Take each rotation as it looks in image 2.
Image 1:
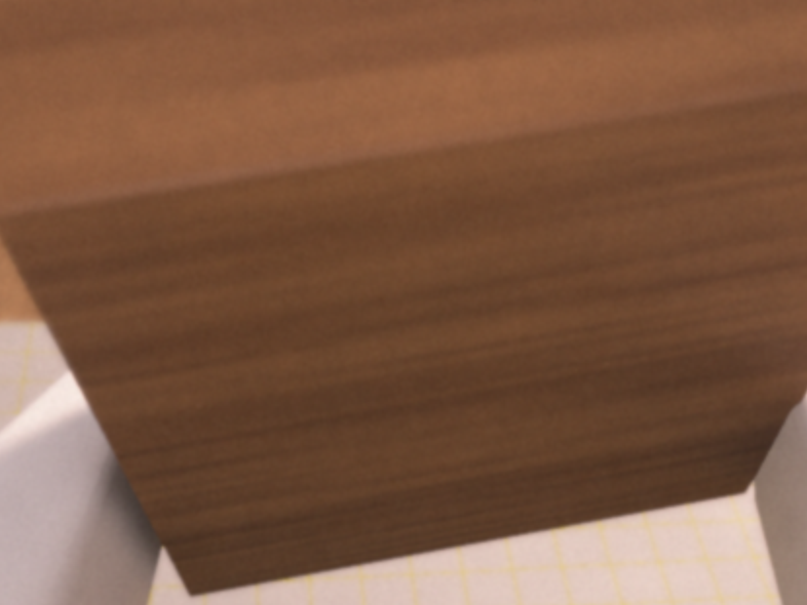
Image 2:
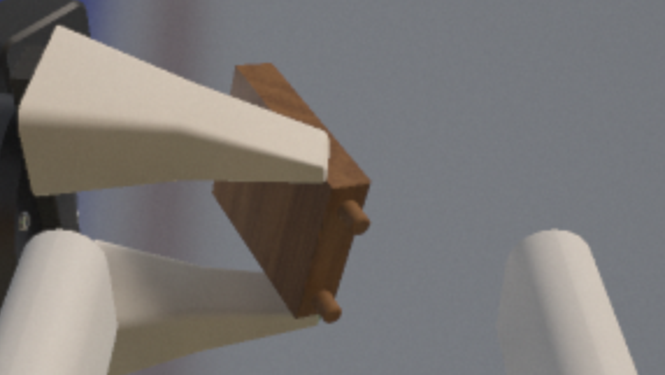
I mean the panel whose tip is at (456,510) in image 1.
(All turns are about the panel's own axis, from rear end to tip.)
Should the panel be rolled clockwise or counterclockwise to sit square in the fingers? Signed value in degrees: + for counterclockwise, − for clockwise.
11

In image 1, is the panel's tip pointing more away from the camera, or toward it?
away

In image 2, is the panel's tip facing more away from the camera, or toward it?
toward

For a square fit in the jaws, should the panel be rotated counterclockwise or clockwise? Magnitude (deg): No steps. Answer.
counterclockwise, 11°
